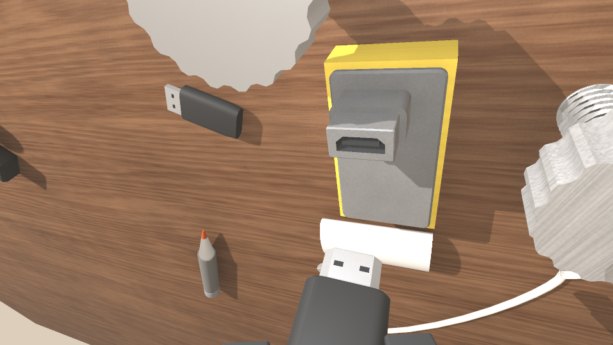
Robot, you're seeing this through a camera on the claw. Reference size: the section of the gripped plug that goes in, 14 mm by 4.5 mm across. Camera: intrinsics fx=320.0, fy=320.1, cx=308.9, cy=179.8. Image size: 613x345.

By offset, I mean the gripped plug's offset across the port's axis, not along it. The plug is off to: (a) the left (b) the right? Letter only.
b
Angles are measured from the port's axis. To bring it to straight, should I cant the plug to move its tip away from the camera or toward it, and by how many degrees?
Tip away from the camera, 5°
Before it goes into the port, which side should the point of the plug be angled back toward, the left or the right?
It should be angled back toward the right.
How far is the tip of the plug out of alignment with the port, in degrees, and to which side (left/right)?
5 degrees, left
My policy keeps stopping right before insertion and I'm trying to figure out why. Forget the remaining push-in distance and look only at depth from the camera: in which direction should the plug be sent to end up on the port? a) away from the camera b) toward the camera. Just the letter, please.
b
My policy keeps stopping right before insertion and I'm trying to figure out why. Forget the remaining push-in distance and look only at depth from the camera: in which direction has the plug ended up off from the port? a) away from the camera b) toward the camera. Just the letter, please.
a
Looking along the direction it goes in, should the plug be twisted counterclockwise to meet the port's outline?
Yes.
